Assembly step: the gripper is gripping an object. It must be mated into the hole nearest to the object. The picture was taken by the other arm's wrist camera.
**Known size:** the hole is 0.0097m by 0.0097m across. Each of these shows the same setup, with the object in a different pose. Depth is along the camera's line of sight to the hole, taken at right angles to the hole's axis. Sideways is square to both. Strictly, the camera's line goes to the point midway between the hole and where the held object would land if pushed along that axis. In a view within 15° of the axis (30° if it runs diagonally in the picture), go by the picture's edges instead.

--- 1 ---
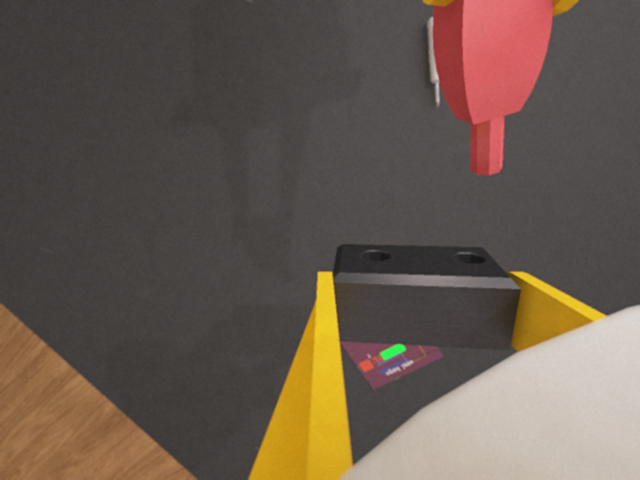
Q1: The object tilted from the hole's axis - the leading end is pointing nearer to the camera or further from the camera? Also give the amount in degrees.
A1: Further, 18°
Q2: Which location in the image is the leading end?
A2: (485, 169)

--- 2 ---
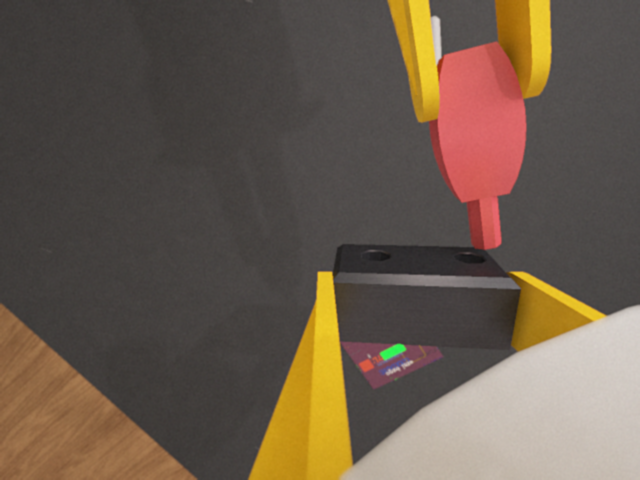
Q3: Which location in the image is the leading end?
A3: (486, 244)
